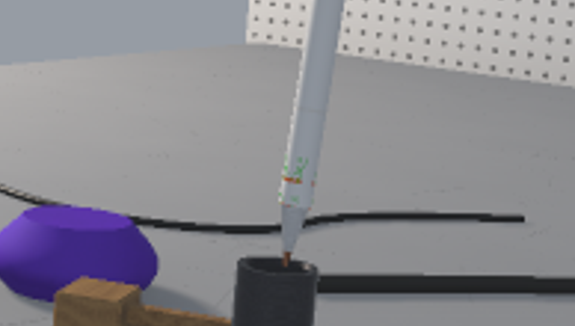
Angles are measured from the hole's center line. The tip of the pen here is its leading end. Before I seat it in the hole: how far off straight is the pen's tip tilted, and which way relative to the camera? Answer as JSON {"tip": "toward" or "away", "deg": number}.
{"tip": "toward", "deg": 8}
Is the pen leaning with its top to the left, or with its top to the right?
Top to the right
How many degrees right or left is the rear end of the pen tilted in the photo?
4° right.
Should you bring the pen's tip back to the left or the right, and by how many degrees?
The right, 4°
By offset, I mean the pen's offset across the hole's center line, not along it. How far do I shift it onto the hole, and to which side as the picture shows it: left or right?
1.6 mm to the left
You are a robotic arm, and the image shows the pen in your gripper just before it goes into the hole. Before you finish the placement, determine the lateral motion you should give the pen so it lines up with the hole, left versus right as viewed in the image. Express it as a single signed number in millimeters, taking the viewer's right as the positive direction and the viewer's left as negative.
-1.6 mm
